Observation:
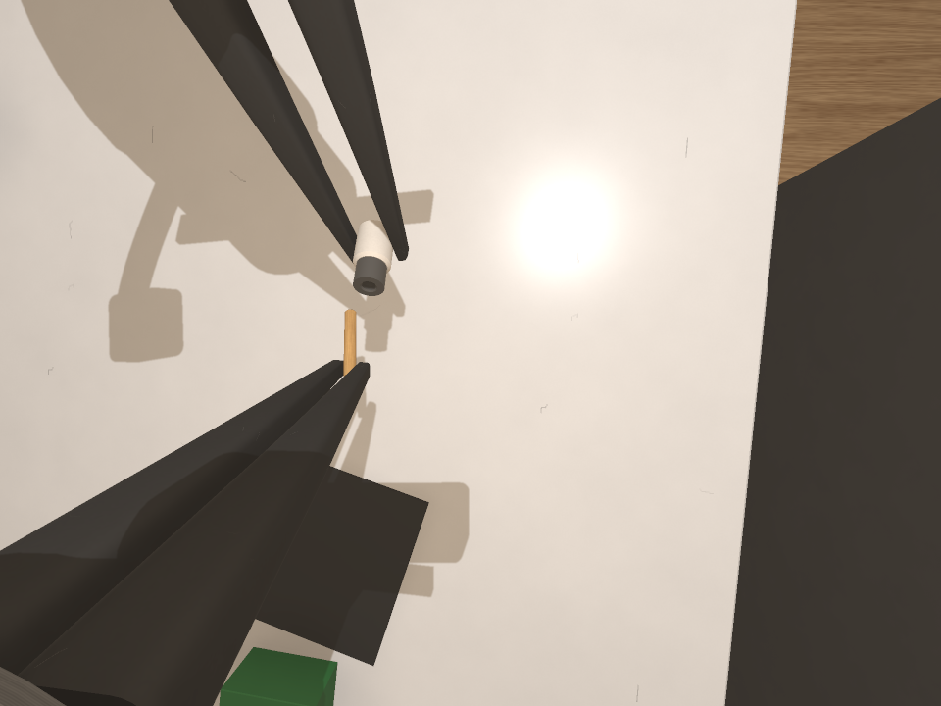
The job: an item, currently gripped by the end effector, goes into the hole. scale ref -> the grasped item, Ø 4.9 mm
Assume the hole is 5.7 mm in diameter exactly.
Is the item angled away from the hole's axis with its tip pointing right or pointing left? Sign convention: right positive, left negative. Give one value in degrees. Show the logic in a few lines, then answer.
Tip at [350, 311]
20 mm back along its center line: [350, 352]
If it were straight, that would be at [343, 352]
The difference has a component of 6.3 px right
At about 2.56 px/mm, that's 6.3 / 2.56 = 2.5 mm
Its rear end leans asin(2.5 / 20) = 7° that way, so its tip points left
=> -7
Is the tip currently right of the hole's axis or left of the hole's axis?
left
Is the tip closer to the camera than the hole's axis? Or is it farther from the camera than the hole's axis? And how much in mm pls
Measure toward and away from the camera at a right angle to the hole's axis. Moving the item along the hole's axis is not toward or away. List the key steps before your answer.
Tip at [350, 311], hole at [368, 286]
Gap along the axis ≈ 0.4 mm
Pushed straight in, it lands at [350, 310]
Its miss has a component of 26.8 px farther from the camera
Scale that way ≈ 1.36 px/mm
Offset = 26.8 / 1.36 = 19.7 mm
=> farther, 19.7 mm
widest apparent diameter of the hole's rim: 15 px
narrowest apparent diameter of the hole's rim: 8 px
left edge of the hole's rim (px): [361, 285]
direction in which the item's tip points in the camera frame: [-0.12, -0.88, 0.45]
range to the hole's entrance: 16.2 cm
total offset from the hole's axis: 20.5 mm
